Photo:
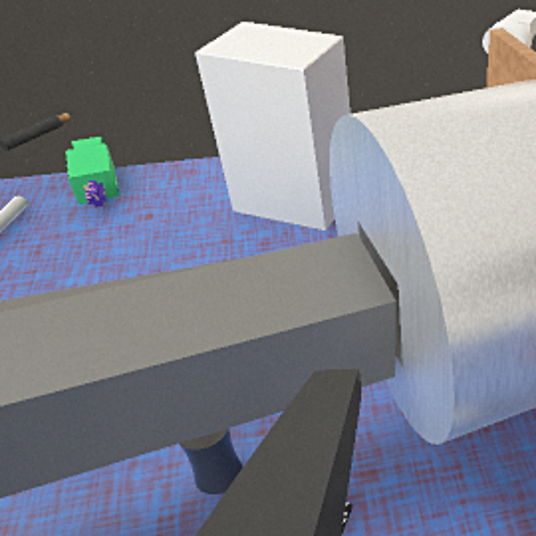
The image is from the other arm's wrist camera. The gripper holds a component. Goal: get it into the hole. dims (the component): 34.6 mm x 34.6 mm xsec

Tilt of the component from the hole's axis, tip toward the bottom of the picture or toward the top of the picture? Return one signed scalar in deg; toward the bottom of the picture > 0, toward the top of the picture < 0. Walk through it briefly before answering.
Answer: Tip at (376, 305)
50 mm back along its center line: (219, 346)
If it were straight, that would be at (220, 350)
The difference has a component of 4.4 px toward the top of the picture
At about 3.31 px/mm, that's 4.4 / 3.31 = 1.3 mm
Its back end leans asin(1.3 / 50) = 1° that way, so its tip points toward the bottom of the picture
=> 1

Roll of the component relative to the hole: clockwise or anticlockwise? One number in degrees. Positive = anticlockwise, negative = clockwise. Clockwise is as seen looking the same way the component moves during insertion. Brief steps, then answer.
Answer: Across its tip, its midline runs from (358, 272) to (395, 341)
Matched to the hole, that would run from (358, 274) to (395, 338)
So it's rolled about 3° clockwise
=> -3

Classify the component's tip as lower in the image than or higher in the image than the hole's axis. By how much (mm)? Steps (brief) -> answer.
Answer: Tip at (376, 305), hole at (380, 294)
Gap along the axis ≈ 0.8 mm
Pushed straight in, it lands at (378, 304)
Its miss has a component of 9.3 px toward the bottom of the picture
Scale that way ≈ 3.09 px/mm
Offset = 9.3 / 3.09 = 3.0 mm
=> 3.0 mm lower
